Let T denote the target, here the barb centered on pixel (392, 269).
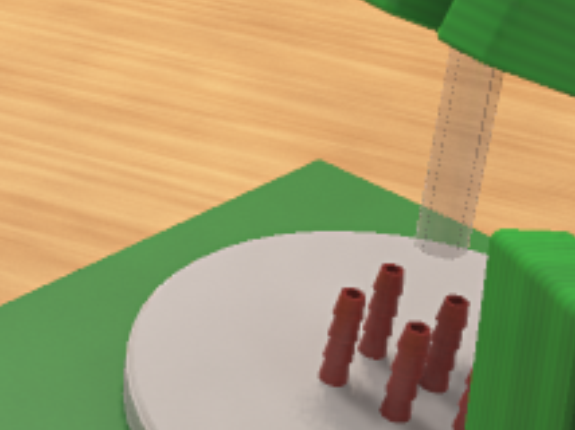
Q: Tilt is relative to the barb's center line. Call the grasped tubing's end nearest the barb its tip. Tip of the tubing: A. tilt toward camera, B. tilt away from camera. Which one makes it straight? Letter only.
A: B
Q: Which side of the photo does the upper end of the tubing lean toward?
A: The left.
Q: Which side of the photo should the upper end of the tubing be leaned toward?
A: The right.
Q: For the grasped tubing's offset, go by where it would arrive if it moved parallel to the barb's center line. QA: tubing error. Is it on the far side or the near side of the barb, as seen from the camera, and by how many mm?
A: Far side, 5.4 mm
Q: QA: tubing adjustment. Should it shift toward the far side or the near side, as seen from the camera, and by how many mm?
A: Near side, 5.4 mm
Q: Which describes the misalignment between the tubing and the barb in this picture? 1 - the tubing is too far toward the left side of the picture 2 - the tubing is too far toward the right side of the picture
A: 2
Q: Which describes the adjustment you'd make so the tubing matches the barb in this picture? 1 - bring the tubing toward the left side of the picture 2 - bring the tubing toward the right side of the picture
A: 1
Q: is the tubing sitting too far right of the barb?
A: yes
